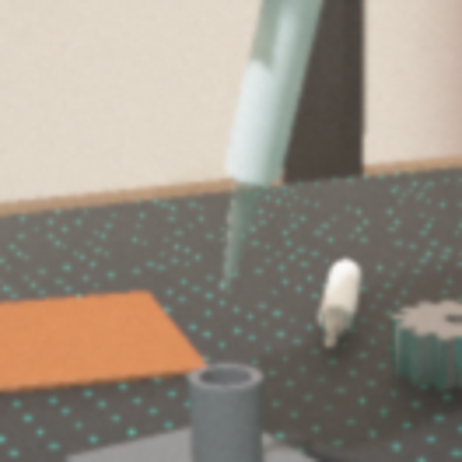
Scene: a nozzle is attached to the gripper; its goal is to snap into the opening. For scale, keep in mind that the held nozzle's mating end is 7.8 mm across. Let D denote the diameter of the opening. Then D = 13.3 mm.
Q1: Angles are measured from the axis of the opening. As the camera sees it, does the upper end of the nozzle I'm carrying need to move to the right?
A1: No
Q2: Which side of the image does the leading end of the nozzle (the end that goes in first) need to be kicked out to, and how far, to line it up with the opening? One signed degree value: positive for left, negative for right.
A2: -11°
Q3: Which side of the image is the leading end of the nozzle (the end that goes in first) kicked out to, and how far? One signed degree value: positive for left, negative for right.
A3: 11°
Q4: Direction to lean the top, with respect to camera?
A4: Away from the camera.
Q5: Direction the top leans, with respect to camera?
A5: Toward the camera.
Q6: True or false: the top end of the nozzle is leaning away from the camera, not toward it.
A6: False
